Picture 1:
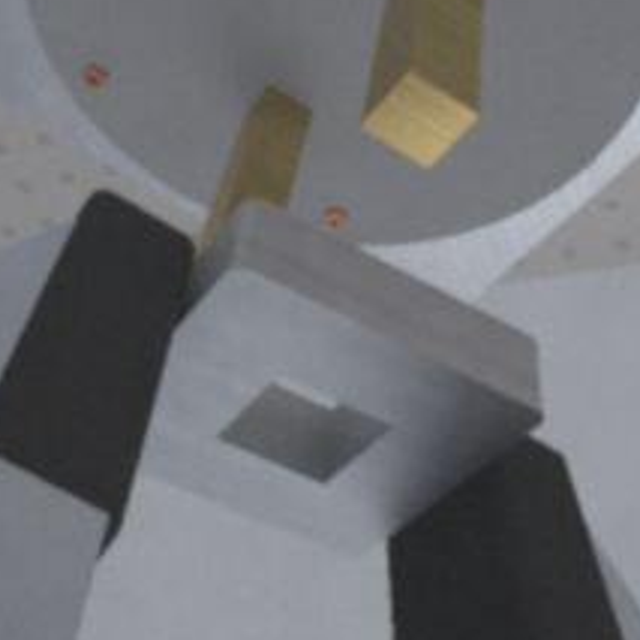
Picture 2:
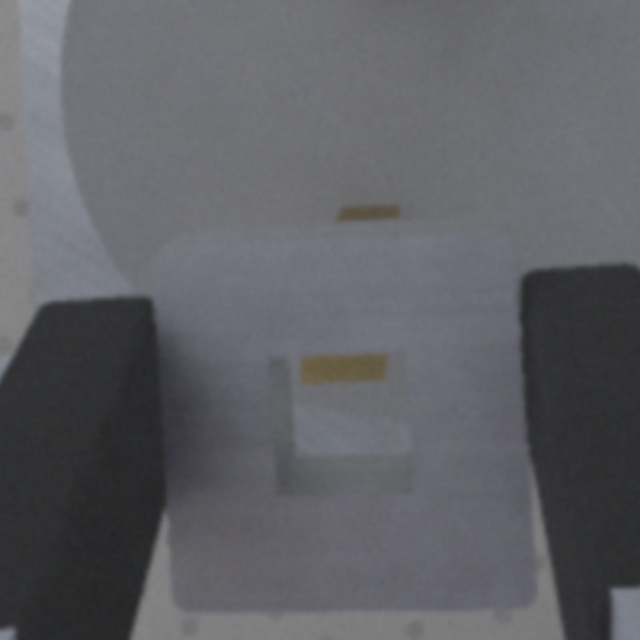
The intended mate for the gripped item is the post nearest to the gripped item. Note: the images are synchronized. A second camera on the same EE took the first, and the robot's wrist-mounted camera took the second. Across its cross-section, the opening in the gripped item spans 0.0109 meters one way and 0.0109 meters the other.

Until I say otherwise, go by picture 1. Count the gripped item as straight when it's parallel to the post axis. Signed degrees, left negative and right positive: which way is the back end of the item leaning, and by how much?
+3°

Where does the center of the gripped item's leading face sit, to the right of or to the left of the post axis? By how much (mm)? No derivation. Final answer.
6.7 mm left

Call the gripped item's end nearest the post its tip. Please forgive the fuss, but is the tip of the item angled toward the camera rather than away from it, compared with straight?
Yes

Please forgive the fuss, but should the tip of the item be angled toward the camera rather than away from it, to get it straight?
No

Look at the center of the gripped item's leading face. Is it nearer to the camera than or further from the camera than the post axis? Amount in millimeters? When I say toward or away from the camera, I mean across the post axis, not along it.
3.0 mm further
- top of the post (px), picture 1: (418, 121)
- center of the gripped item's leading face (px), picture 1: (312, 357)
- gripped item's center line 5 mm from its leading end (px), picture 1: (306, 406)
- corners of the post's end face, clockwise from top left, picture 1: (408, 71), (478, 116), (428, 168), (360, 126)
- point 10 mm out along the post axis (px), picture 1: (411, 178)
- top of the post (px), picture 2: (340, 340)
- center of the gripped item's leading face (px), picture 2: (354, 390)
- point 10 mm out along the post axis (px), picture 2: (331, 369)
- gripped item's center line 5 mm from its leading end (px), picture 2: (345, 412)
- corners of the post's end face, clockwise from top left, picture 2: (296, 299), (380, 295), (384, 380), (301, 384)
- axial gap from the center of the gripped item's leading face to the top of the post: 32.7 mm
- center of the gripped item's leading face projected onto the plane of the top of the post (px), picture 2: (377, 288)
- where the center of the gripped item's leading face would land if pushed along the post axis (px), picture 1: (358, 132)
